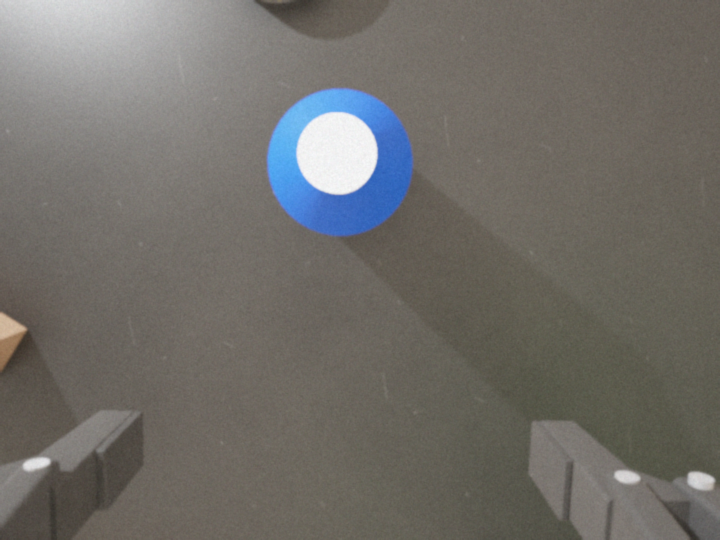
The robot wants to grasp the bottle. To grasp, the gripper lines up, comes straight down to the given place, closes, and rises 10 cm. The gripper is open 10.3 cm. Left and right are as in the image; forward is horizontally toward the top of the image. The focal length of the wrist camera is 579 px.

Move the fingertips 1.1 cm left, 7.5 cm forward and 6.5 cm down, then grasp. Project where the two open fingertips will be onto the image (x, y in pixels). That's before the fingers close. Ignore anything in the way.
(168, 164) and (453, 173)

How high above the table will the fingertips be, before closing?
18.4 cm

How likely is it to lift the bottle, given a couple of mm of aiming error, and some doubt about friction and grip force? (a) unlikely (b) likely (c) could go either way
b
